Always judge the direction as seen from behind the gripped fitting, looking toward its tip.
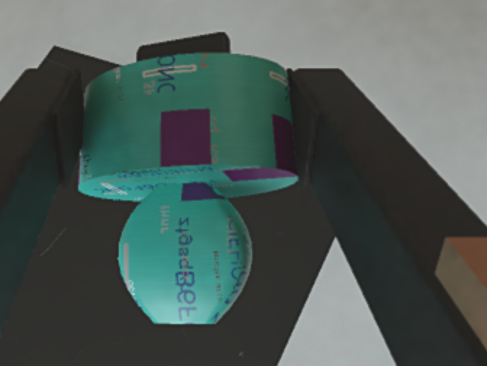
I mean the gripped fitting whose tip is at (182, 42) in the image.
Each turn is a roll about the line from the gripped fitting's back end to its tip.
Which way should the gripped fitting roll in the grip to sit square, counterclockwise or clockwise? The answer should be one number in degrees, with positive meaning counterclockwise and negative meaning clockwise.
-19
